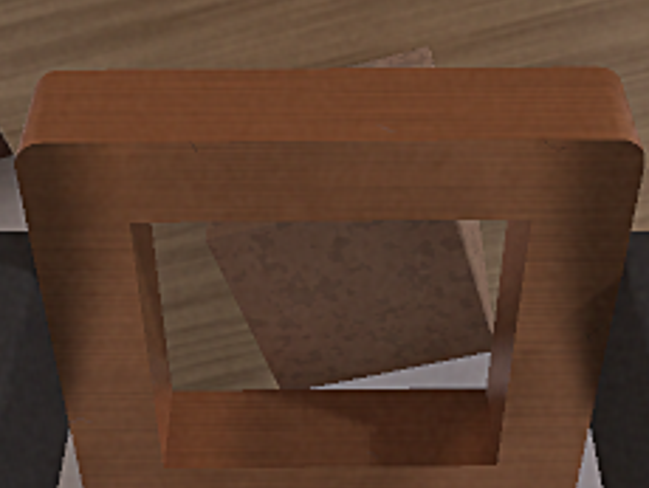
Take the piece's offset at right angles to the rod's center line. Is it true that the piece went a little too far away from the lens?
No

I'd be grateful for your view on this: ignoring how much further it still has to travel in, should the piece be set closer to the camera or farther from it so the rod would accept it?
farther

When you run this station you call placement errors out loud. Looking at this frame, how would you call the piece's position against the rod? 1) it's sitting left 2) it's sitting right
1

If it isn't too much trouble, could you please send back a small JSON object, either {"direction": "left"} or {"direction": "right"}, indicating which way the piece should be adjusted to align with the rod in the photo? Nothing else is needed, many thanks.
{"direction": "right"}

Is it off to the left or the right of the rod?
left

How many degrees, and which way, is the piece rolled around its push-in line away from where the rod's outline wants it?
17° clockwise.
